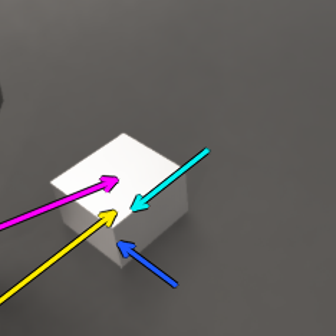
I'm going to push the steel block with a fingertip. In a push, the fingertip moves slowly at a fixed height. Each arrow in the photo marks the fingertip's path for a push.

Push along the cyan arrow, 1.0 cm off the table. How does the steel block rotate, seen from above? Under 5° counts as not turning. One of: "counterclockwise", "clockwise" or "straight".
clockwise
